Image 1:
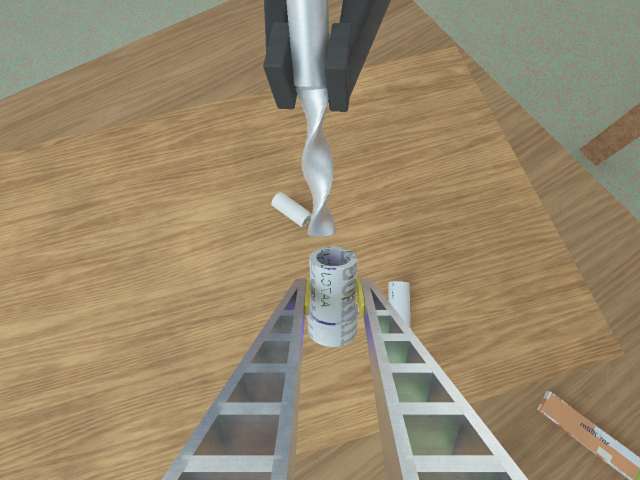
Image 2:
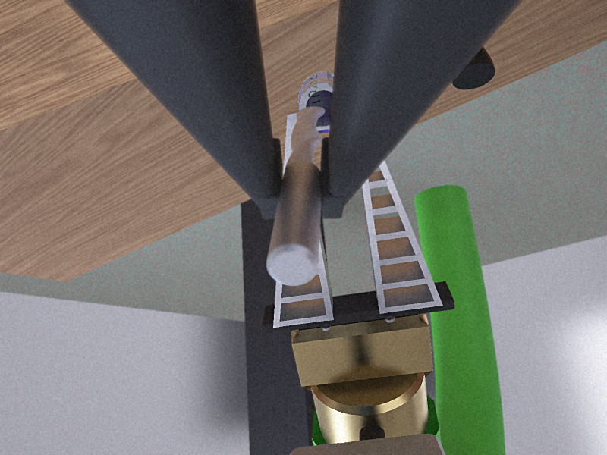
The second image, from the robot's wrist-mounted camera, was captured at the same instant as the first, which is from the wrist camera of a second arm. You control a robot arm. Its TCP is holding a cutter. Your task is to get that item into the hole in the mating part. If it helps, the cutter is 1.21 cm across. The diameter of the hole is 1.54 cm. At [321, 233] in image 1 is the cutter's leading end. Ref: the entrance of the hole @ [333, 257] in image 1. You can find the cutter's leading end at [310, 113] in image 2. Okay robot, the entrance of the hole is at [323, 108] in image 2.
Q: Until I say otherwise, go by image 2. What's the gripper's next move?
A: Swing the cutter's back end 10° toward the top of the picture, pivoting on its leading end. Move the cutter 5 mm to the right. Then slide it straight in.
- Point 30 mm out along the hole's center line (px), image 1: [334, 192]
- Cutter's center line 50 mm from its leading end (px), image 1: [314, 112]
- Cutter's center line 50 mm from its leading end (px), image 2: [304, 165]
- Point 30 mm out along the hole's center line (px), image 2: [323, 121]
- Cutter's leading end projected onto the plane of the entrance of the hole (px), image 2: [311, 108]
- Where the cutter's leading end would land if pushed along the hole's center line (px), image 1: [321, 256]
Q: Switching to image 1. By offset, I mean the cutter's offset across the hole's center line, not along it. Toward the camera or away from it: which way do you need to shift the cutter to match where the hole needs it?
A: Toward
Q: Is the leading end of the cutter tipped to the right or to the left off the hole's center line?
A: Right
